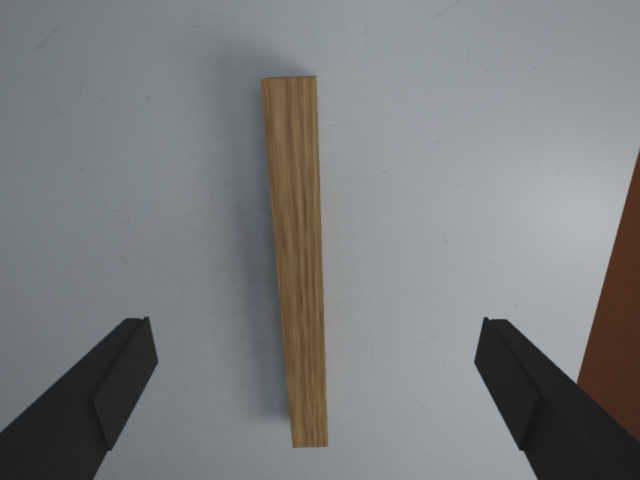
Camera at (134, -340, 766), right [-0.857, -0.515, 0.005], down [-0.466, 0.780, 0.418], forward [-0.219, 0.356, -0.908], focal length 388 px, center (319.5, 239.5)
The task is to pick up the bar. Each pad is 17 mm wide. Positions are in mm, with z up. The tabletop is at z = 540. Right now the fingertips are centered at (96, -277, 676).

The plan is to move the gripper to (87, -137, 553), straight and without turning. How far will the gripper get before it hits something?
About 166 mm
